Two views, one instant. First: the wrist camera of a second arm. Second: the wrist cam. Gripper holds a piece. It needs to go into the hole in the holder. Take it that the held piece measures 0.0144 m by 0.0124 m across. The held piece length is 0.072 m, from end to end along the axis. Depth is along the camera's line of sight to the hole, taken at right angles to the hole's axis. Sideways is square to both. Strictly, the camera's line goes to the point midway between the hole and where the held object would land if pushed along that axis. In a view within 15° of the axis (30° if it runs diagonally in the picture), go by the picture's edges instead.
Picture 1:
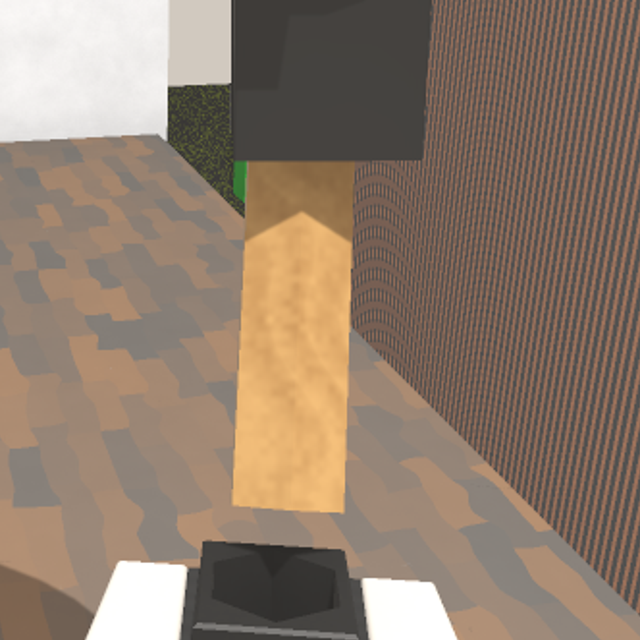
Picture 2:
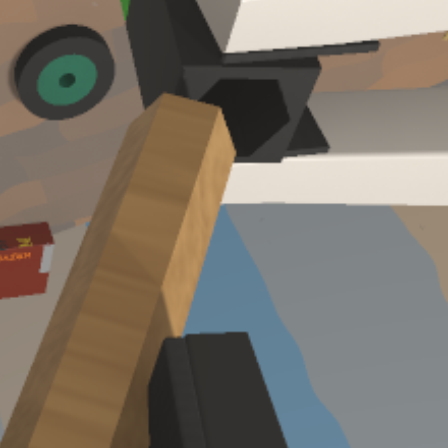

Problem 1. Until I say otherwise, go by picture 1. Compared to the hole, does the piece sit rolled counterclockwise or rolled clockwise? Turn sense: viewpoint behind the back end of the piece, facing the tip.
counterclockwise
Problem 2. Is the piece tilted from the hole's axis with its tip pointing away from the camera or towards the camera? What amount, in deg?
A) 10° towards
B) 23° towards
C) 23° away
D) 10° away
B
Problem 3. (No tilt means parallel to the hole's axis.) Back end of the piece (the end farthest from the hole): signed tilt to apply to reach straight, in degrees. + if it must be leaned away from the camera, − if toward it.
-23°
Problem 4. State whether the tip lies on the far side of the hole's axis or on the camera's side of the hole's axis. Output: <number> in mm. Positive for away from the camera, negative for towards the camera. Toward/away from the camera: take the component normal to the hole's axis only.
9
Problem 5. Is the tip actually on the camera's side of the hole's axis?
no
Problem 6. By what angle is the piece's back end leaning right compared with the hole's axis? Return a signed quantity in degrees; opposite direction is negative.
-1
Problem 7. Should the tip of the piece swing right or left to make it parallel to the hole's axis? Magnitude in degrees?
left, 1°
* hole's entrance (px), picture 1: [274, 583]
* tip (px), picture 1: [285, 508]
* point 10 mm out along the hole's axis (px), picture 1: [279, 497]
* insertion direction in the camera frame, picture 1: [-0.02, 0.98, 0.22]
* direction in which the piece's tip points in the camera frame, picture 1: [-0.06, 0.98, -0.18]
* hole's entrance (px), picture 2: [235, 119]
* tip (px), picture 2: [182, 138]
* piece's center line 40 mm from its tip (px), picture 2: [97, 379]
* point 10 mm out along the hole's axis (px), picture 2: [251, 173]
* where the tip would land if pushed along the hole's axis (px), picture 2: [175, 112]
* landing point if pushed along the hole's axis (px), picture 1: [283, 547]
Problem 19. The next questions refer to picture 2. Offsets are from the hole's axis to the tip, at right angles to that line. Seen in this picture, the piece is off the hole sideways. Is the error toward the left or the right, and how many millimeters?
Toward the left, 7 mm
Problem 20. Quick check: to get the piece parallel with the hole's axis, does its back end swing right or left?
right
